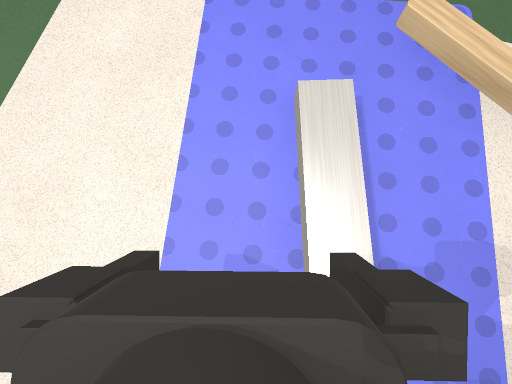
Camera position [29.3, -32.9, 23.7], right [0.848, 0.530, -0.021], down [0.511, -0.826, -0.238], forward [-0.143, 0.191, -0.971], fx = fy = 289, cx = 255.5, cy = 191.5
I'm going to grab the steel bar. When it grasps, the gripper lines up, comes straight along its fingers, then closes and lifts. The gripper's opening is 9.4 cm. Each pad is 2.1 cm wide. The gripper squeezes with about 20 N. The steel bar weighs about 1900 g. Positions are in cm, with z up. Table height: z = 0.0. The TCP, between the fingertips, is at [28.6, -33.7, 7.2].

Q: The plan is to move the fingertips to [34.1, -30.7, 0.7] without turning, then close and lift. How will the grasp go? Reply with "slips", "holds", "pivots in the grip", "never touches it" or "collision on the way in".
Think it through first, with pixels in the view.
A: Open fingertips: [269, 271] and [392, 272]
Their height above the table: 0.7 cm
Way in: clear.
The fingers overlap it by 2.5 cm from their tips.
Width at the pads: 4.4 cm
Once gripped, the pads press on it head-on.
Weight: about 1900 g
Center of mass: [330, 198]
That's more twist than the pads can resist.
Answer: pivots in the grip

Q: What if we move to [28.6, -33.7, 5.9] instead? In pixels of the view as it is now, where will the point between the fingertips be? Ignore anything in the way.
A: [244, 269]

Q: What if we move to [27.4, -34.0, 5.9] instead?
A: [225, 262]

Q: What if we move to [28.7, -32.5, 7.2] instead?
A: [256, 252]

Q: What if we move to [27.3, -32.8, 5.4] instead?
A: [235, 245]
